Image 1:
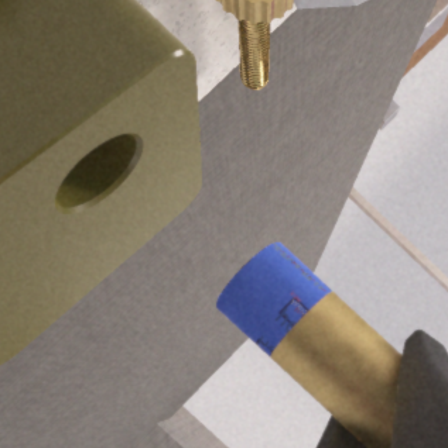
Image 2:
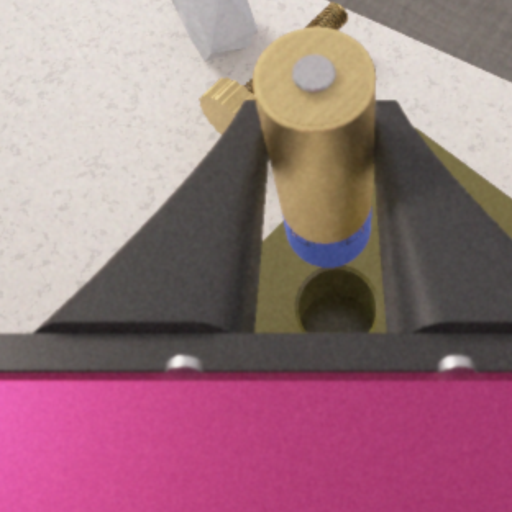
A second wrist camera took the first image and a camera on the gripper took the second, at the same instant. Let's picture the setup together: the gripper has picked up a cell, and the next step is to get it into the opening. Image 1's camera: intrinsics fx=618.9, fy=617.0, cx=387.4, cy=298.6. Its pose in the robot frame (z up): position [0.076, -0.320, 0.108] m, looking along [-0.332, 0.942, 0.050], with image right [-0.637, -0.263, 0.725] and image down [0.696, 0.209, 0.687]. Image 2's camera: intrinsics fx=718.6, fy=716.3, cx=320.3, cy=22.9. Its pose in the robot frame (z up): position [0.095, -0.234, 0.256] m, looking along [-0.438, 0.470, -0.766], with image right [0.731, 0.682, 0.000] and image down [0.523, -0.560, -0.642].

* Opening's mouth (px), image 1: [101, 174]
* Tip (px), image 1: [248, 274]
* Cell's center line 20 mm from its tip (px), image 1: [311, 332]
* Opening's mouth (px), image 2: [337, 306]
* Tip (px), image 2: [328, 225]
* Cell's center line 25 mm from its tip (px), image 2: [324, 184]
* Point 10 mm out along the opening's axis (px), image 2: [337, 293]
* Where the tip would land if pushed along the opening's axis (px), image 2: [327, 281]
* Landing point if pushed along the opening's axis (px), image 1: [127, 161]

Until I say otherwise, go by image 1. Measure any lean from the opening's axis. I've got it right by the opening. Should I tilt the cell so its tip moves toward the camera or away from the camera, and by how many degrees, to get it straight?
Tip toward the camera, 4°

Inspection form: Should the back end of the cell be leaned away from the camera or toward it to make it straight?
The back end should be leaned 4° away from the camera.

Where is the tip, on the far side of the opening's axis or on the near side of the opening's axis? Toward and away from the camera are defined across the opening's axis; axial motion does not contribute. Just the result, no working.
Far side

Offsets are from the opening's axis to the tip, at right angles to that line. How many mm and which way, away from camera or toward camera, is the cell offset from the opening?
4.6 mm away from the camera.

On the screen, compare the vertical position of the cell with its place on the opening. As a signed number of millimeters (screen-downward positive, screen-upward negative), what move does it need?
+6.1 mm

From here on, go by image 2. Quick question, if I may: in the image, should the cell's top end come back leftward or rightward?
It should come back 2° rightward.

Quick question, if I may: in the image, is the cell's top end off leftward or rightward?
It is off 2° leftward.
